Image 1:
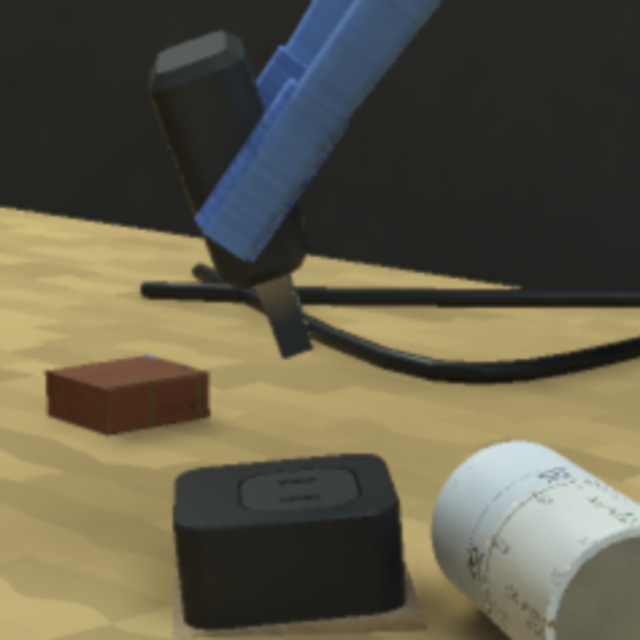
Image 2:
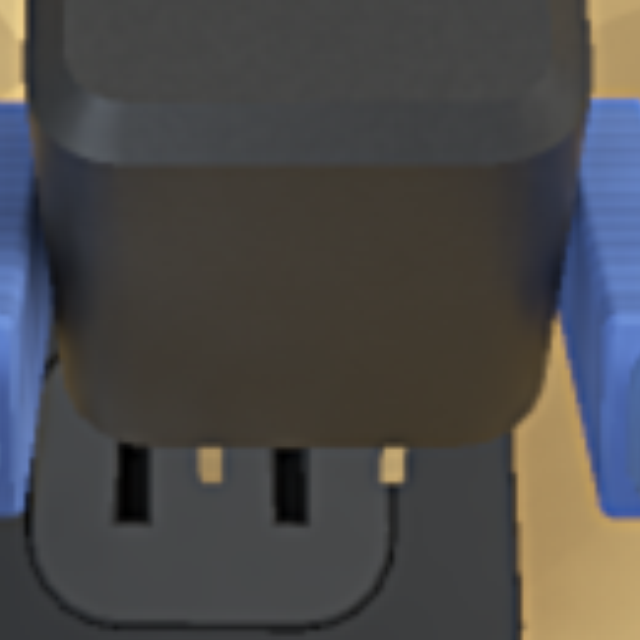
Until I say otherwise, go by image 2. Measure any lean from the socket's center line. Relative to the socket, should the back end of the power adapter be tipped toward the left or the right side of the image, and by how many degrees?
Toward the right side, 6 degrees
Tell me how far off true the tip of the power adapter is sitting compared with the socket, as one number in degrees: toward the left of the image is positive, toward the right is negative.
-6°
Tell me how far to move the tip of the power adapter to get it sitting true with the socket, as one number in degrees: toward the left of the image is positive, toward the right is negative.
6°
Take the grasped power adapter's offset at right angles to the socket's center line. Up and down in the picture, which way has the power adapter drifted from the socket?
Down
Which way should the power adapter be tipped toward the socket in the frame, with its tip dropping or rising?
rising
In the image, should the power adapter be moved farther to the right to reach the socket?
No
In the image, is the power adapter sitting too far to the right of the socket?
Yes
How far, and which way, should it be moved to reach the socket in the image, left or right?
4.1 mm left
